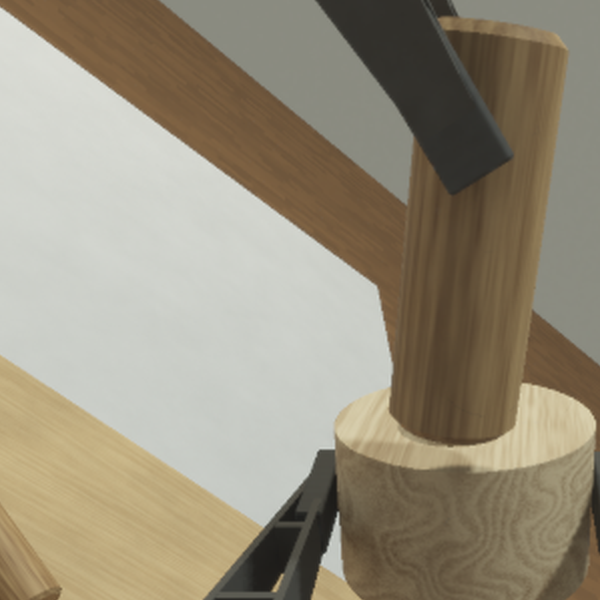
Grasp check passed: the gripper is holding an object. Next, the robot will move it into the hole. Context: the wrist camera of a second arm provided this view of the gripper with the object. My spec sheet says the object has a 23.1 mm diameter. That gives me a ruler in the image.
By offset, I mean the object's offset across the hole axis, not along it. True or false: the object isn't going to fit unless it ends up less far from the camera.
False
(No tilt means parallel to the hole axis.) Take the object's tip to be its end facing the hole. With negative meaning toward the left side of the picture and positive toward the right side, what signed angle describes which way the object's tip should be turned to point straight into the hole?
+6.7°
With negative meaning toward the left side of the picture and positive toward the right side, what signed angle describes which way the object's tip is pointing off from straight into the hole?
-6.7°
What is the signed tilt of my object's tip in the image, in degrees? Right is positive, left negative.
-6.7°
